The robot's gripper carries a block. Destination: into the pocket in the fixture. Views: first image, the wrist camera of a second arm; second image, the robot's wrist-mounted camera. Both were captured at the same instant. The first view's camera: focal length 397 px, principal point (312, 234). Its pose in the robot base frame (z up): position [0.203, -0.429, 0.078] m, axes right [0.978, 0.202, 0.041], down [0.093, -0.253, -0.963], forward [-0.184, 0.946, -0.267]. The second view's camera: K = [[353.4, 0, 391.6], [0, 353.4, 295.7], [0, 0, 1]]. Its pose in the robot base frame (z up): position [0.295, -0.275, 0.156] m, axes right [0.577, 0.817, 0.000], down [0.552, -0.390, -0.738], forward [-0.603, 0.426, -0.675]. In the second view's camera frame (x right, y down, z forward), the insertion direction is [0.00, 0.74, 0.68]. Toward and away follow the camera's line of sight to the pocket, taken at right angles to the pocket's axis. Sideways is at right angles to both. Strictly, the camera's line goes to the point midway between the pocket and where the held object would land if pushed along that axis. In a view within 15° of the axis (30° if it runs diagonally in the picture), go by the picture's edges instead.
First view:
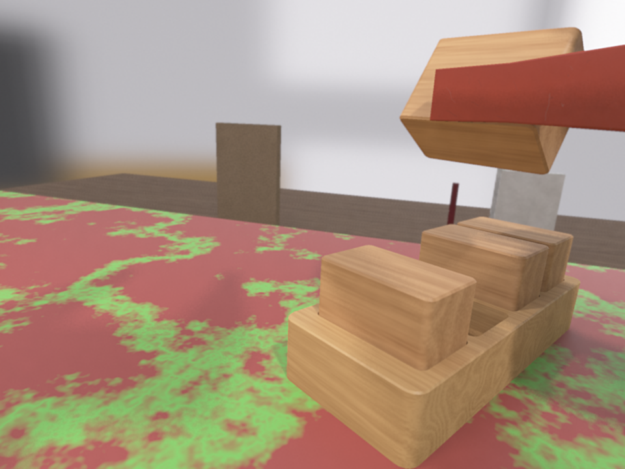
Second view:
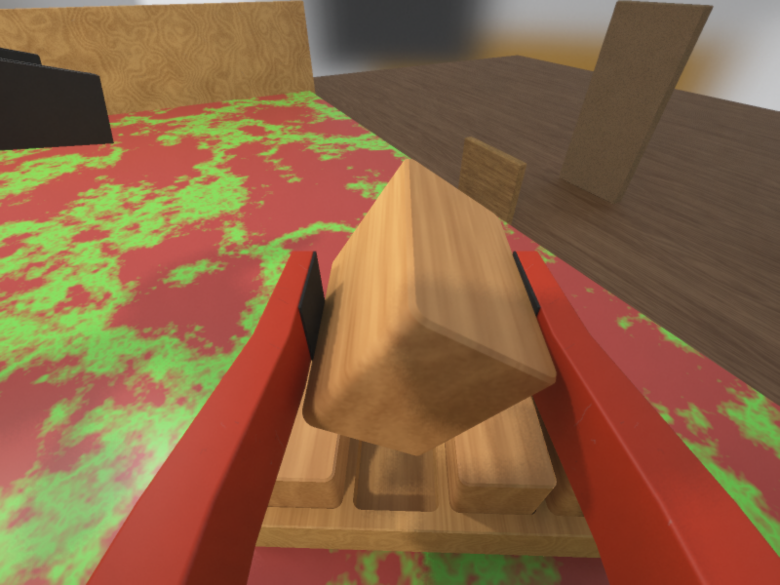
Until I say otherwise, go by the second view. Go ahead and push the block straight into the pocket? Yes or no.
No. Tilt the block's top 33 deg left and 4 deg farther from the camera, pivoting on its leading end. Move the block 8.7 mm right and 8.9 mm farther from the camera. Then slide it straight in.
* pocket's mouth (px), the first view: (437, 303)
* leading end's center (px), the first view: (469, 145)
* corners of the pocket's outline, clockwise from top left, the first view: (370, 292), (409, 278), (511, 315), (475, 338)
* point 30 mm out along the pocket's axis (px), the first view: (444, 248)
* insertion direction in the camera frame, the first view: [-0.04, 0.96, 0.27]
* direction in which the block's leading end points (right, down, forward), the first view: [-0.46, 0.88, -0.12]
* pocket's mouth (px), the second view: (397, 439)
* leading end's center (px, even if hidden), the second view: (372, 345)
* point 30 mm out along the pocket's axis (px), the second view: (397, 407)
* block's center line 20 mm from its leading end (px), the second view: (410, 308)
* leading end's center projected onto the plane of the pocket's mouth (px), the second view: (378, 459)
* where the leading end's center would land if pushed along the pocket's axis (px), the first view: (445, 314)
